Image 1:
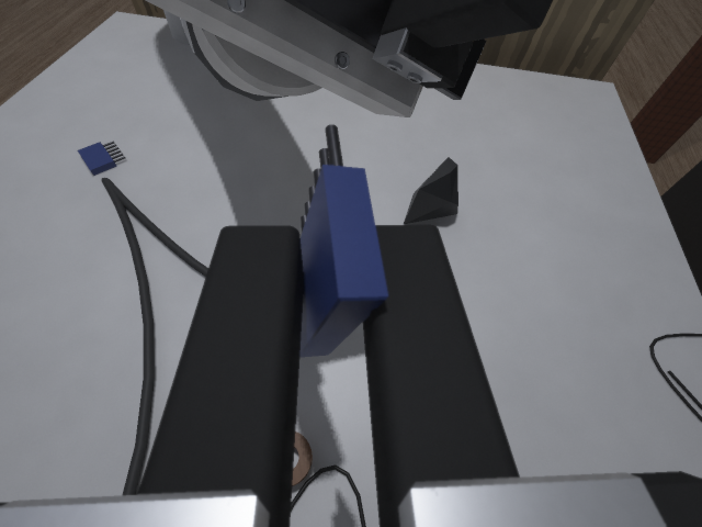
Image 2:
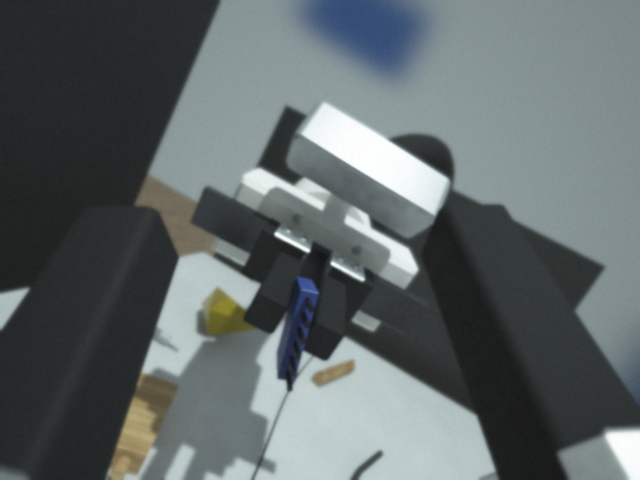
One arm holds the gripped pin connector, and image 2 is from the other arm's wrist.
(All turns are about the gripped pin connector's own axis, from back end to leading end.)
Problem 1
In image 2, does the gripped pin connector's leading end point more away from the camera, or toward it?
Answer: Toward

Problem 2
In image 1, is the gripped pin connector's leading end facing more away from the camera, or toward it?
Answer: Away

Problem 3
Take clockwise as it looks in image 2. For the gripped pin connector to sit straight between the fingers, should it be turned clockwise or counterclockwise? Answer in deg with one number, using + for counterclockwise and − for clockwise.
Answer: -13
